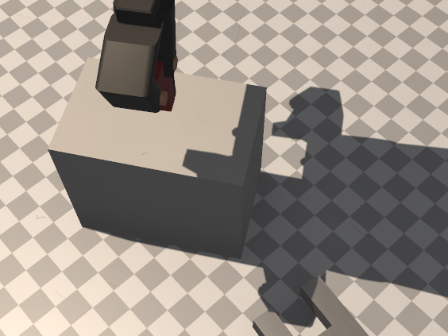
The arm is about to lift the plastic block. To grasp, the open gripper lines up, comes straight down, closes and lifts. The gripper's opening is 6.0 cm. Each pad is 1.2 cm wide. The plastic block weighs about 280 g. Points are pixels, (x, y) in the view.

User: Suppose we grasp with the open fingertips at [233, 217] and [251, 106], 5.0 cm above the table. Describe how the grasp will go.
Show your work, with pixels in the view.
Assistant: Way in: clear.
The fingers overlap it by 2.3 cm from their tips.
Width at the pads: 5.1 cm
Once gripped, the pads press on it head-on.
Weight: about 280 g
Center of mass: [167, 162], 3.8 cm horizontally from the middle of where it's gripped
The pads can hold that.
Answer: It's held firmly, and lifts cleanly.
